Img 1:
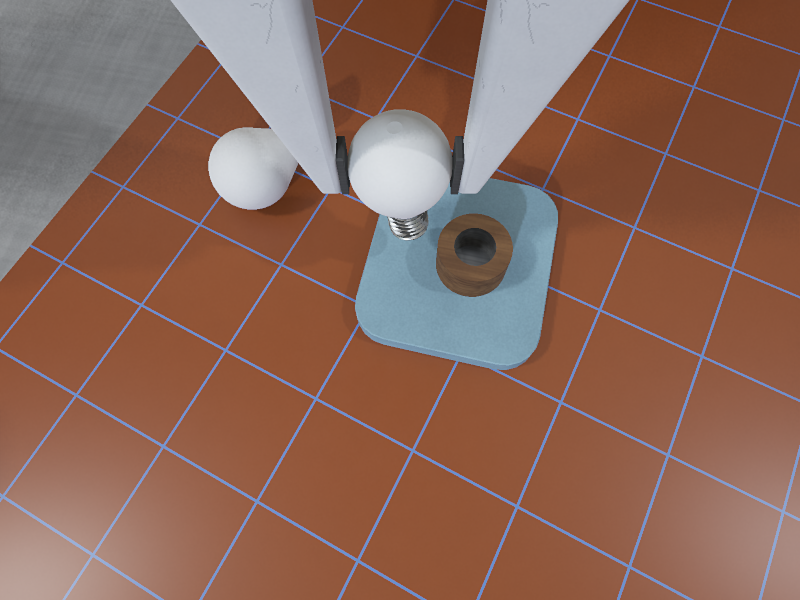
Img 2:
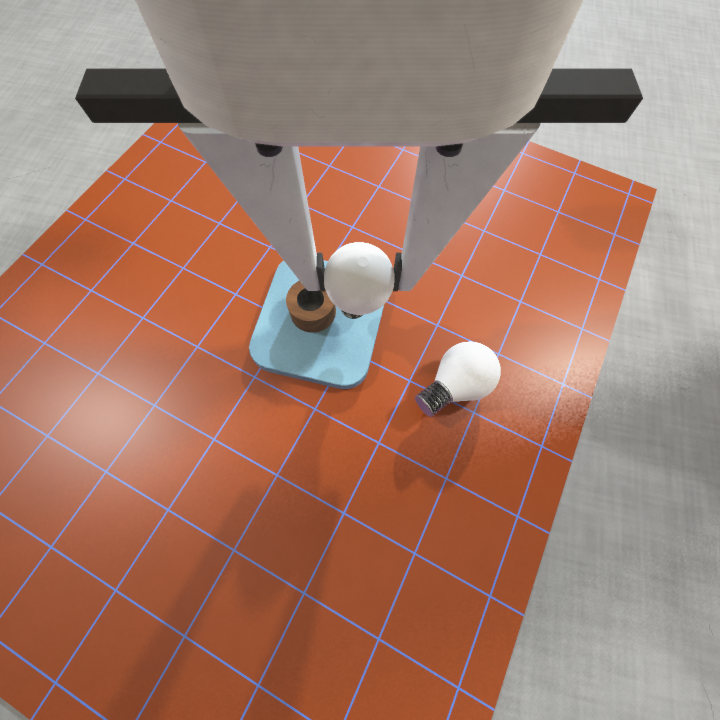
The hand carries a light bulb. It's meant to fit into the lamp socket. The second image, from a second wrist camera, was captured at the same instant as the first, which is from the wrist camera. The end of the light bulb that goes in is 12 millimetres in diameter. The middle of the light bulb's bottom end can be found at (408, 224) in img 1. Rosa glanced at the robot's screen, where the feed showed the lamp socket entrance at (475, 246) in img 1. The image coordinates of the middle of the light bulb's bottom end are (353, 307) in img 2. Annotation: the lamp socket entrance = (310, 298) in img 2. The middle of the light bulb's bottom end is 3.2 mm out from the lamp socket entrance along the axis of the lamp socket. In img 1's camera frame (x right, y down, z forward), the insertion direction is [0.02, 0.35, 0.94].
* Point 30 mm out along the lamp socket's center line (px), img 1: (488, 193)
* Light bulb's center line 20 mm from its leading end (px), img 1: (402, 183)
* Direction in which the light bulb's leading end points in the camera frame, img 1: [0.10, 0.43, 0.90]
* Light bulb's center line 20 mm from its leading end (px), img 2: (357, 288)
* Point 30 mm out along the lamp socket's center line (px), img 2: (302, 260)
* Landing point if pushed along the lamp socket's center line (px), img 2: (353, 310)
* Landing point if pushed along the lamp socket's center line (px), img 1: (409, 229)
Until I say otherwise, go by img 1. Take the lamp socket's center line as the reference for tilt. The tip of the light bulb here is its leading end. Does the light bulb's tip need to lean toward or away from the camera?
It needs to lean away from the camera.
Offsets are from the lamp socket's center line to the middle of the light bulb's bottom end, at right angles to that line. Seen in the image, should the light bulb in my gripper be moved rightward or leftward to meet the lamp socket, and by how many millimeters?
Rightward, 20.5 mm
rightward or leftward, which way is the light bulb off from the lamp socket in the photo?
leftward
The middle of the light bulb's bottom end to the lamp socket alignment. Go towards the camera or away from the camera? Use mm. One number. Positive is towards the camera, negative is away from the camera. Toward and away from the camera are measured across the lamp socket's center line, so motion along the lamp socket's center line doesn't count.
+3.3
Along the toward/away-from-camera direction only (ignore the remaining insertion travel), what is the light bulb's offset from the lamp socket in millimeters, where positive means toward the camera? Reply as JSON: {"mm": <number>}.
{"mm": -3.3}
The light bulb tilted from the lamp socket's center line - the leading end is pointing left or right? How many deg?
5° right
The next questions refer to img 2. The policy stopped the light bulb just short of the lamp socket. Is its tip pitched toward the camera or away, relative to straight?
Its tip is pitched away from the camera.
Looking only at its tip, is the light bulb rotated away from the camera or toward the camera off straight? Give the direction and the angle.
Away from the camera, 6°
